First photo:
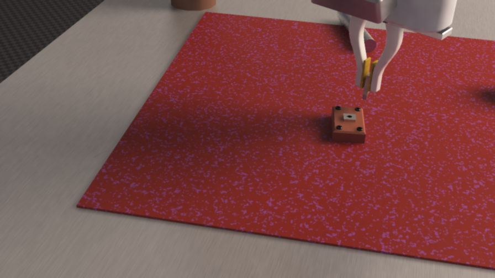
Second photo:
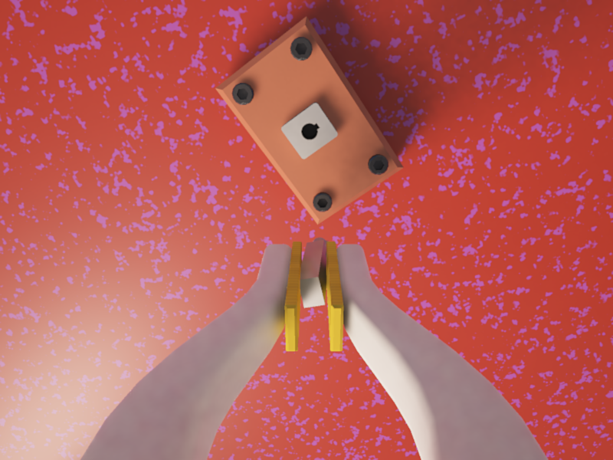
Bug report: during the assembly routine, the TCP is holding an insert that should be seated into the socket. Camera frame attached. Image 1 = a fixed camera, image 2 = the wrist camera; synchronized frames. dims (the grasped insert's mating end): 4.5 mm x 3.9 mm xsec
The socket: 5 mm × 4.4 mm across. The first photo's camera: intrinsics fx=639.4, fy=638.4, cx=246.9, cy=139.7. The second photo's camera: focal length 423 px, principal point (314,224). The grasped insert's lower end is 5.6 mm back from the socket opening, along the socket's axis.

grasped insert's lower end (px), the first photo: (364,99)
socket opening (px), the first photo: (349,116)
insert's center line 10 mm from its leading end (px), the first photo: (366,90)
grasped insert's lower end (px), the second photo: (319,242)
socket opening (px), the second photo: (309,131)
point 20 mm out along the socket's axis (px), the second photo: (308,144)
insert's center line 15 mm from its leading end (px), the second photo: (315,266)
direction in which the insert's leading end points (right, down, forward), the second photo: [0.08, -0.34, 0.94]
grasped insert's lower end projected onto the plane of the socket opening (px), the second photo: (319,235)
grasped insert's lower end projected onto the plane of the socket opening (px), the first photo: (363,104)

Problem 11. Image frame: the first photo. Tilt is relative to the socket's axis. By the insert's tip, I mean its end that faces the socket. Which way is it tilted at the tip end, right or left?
left

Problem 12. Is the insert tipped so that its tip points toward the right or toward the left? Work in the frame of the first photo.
Its tip points toward the left.

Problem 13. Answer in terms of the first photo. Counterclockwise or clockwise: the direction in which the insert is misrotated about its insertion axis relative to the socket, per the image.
clockwise

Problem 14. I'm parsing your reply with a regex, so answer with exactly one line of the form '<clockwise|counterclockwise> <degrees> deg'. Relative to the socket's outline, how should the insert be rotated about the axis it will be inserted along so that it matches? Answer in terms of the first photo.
counterclockwise 23 deg

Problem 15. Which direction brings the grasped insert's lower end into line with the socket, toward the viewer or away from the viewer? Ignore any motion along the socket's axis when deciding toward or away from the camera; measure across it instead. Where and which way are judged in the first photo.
toward

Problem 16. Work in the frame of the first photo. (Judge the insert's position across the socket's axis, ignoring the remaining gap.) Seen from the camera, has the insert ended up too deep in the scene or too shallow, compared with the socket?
Too deep

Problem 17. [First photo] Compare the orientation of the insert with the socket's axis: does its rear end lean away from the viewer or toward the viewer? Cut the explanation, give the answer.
toward

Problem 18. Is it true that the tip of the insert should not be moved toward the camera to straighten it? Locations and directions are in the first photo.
No
